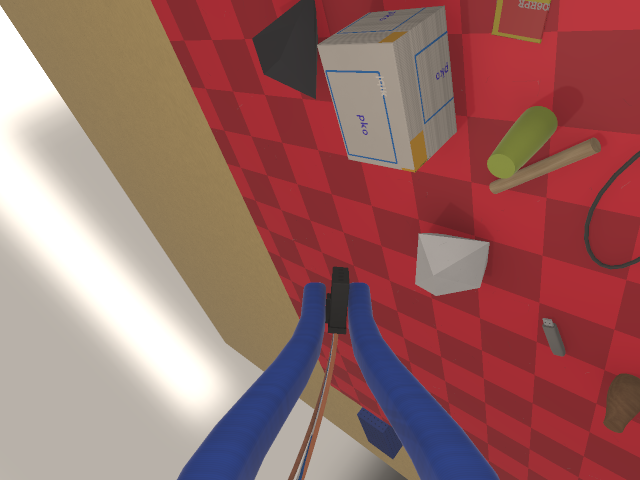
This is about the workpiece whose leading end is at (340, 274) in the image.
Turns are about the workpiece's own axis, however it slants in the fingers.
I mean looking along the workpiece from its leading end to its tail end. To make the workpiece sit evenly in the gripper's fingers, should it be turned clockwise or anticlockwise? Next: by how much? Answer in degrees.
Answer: 0 deg
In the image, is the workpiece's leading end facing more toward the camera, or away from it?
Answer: toward
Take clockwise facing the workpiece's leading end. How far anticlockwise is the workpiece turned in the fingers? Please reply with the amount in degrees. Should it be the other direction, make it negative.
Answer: 0
